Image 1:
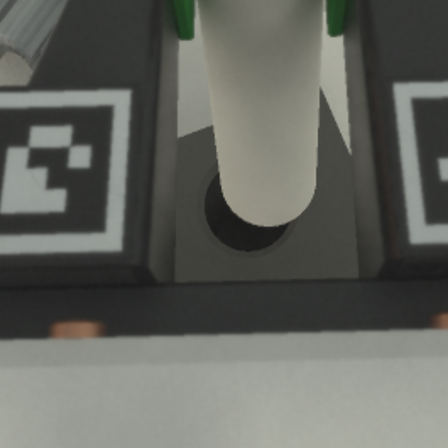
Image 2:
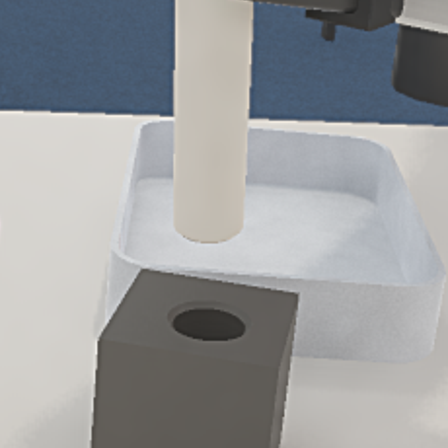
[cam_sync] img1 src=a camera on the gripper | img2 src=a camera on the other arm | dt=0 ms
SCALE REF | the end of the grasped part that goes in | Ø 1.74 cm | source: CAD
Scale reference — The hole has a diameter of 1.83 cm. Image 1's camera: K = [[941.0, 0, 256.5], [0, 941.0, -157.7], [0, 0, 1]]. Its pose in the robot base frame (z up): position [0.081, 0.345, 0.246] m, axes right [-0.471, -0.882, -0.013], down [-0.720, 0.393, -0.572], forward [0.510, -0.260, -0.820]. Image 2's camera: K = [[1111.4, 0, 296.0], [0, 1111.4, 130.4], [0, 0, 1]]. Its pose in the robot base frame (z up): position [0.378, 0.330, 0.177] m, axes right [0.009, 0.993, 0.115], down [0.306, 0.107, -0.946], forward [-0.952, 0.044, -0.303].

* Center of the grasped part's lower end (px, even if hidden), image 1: [268, 180]
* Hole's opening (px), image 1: [248, 202]
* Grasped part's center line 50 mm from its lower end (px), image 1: [262, 33]
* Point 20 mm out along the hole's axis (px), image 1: [246, 174]
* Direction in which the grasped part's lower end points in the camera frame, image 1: [0.03, 0.69, 0.73]
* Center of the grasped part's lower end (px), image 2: [208, 226]
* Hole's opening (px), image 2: [209, 320]
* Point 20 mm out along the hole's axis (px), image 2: [217, 247]
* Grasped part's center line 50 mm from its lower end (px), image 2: [213, 37]
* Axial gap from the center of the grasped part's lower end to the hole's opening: 23 mm
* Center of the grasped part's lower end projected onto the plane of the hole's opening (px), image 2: [199, 312]
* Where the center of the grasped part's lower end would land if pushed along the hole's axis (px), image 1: [268, 212]
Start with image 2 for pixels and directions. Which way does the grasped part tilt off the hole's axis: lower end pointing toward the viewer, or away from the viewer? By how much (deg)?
Away, 8°
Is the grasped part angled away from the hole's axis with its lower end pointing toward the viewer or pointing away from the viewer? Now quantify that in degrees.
Away, 8°
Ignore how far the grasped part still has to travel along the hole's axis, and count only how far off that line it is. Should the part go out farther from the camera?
No
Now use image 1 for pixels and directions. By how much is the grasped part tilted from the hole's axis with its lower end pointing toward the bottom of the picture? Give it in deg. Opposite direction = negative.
8
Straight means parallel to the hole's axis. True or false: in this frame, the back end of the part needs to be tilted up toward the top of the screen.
False
